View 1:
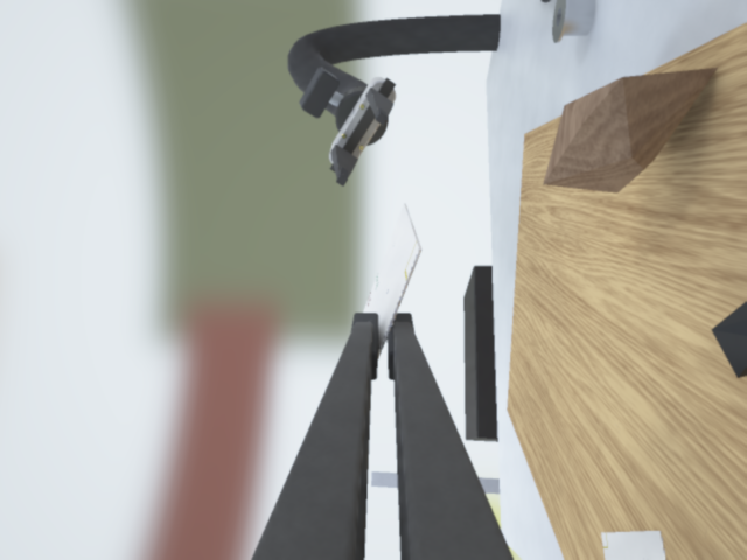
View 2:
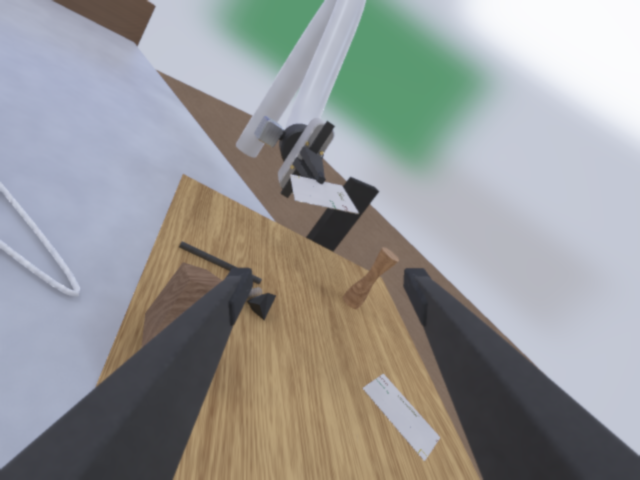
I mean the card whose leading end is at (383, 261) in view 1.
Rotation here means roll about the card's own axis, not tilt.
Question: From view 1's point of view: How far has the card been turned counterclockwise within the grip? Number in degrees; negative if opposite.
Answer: -20
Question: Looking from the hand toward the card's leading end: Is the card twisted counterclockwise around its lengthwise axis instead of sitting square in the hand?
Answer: No
